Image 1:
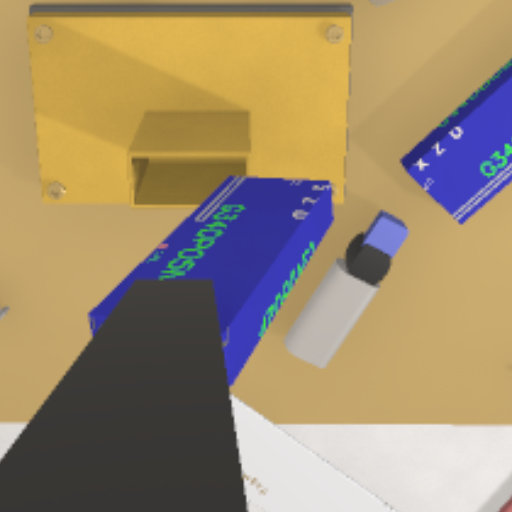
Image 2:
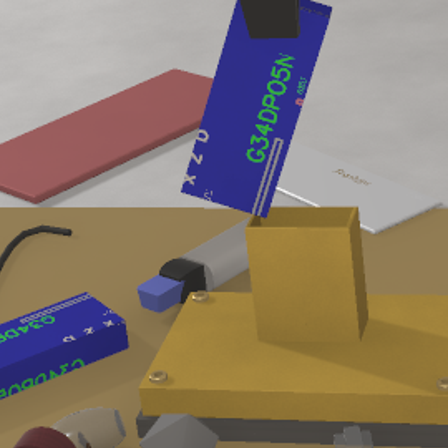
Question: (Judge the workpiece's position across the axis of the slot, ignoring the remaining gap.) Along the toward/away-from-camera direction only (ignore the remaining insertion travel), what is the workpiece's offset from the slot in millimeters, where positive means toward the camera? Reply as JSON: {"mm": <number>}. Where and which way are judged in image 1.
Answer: {"mm": -1.8}
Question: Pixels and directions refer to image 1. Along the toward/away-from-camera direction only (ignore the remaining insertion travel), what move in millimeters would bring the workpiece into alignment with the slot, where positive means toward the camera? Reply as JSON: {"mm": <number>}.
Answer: {"mm": 1.8}
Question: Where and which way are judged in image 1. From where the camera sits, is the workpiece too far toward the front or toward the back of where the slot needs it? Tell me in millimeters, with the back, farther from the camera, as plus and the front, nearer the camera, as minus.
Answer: +1.8 mm
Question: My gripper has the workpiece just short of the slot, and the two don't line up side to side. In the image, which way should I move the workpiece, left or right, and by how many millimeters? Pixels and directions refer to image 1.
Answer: Left, 26.5 mm
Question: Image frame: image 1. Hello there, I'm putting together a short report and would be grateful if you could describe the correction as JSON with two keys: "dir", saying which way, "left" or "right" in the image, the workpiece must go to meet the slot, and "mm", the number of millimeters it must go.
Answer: {"dir": "left", "mm": 26.5}
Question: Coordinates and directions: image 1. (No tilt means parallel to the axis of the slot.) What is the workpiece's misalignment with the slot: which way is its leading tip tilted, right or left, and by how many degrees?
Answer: Right, 22 degrees
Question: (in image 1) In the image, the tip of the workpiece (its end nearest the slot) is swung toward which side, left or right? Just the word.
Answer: right
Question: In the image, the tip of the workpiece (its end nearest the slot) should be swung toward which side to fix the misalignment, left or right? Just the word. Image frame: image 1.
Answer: left
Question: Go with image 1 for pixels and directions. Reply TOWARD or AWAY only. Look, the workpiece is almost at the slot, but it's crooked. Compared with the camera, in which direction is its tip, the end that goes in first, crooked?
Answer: TOWARD
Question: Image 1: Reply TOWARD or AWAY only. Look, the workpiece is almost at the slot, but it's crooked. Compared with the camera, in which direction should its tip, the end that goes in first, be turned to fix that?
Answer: AWAY
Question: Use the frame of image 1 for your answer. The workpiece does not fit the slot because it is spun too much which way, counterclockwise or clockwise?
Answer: counterclockwise
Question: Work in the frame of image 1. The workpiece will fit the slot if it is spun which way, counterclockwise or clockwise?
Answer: clockwise
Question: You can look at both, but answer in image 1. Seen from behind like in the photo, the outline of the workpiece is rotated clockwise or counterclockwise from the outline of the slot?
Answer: counterclockwise
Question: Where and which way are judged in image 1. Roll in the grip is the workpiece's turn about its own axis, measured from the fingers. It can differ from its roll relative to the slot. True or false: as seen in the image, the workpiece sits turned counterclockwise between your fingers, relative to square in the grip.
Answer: True
